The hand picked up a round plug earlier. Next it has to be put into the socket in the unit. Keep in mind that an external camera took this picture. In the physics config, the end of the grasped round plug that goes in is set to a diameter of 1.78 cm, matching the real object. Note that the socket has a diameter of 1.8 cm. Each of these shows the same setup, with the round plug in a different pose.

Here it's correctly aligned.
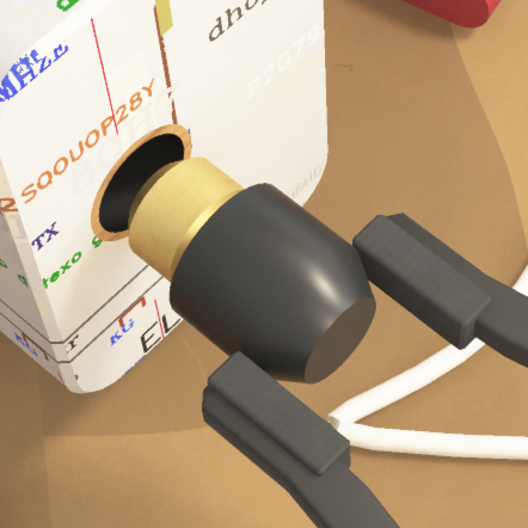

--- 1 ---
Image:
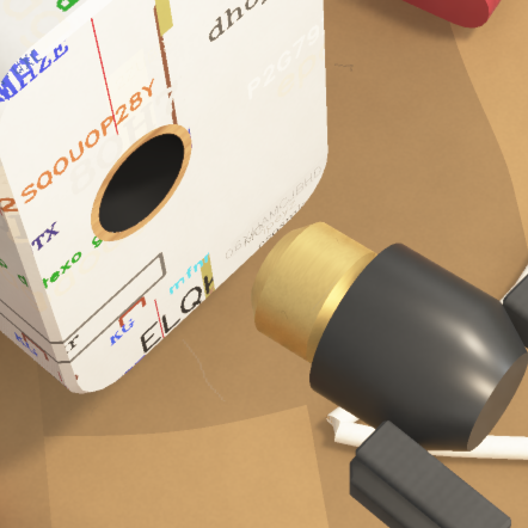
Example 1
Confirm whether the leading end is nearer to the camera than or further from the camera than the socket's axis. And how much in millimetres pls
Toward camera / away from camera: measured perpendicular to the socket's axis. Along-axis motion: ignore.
8.4 mm nearer
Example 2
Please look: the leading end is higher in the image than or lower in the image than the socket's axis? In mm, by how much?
2.5 mm higher
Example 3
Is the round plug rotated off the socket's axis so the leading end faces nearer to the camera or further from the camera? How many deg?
2.4 deg nearer
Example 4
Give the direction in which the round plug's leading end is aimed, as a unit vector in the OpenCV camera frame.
[-0.82, -0.50, 0.27]

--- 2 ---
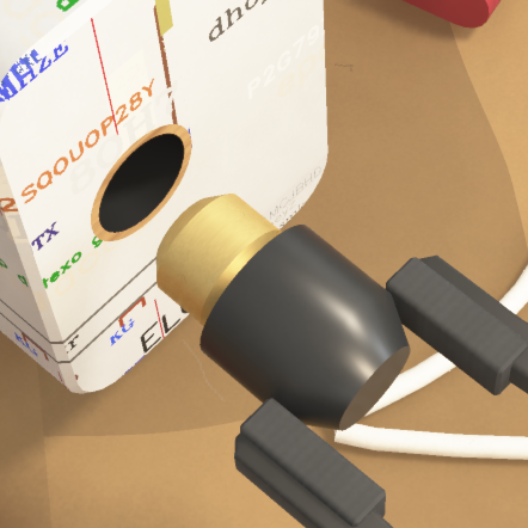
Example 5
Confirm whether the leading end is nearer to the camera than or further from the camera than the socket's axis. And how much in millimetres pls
3.5 mm nearer
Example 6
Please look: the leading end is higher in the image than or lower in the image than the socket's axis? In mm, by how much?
1.5 mm lower
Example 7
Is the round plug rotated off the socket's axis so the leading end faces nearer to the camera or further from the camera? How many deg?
4.9 deg nearer
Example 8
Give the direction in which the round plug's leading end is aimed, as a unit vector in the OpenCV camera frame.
[-0.75, -0.62, 0.23]

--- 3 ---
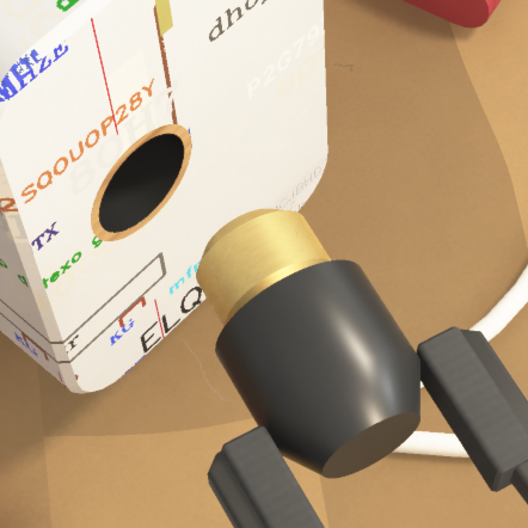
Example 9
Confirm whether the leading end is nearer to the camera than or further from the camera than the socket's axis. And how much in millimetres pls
6.7 mm nearer
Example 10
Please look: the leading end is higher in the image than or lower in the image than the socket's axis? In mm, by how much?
3.0 mm higher
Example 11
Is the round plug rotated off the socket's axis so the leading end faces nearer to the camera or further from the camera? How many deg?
3.7 deg further
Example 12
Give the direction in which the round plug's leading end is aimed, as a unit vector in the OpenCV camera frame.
[-0.50, -0.79, 0.35]

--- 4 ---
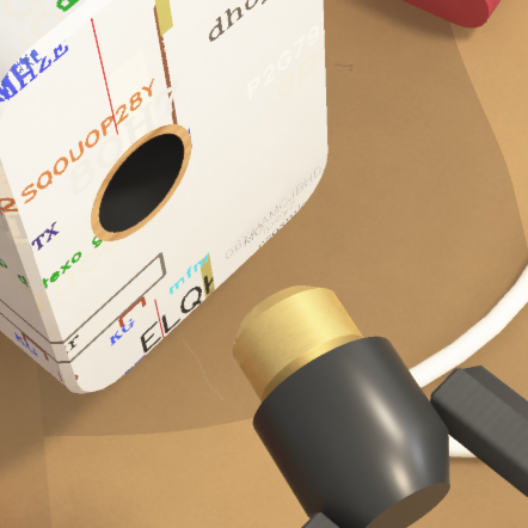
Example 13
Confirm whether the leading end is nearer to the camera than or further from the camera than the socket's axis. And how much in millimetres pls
6.8 mm further
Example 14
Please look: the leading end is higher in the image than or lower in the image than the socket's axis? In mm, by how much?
2.6 mm lower
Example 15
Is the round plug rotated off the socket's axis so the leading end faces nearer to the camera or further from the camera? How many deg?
2.7 deg further
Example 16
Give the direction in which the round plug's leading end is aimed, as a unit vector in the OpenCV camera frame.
[-0.51, -0.79, 0.34]

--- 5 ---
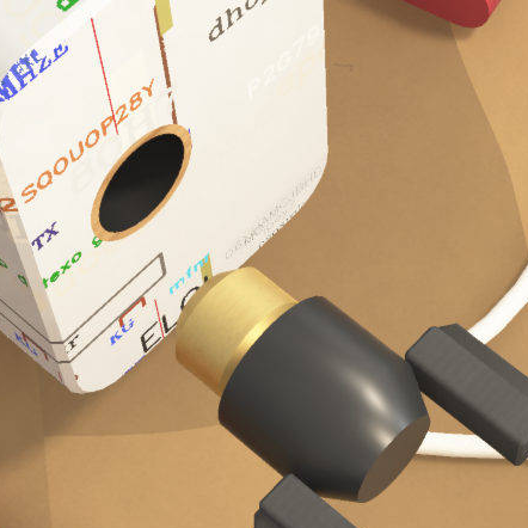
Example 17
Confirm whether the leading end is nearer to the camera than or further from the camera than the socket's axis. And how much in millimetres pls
0.6 mm nearer
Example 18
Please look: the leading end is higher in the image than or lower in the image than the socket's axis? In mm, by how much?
8.3 mm lower
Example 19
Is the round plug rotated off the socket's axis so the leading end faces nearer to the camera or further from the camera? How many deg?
0.0 deg
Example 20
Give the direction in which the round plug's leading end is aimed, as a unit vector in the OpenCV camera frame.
[-0.74, -0.59, 0.31]
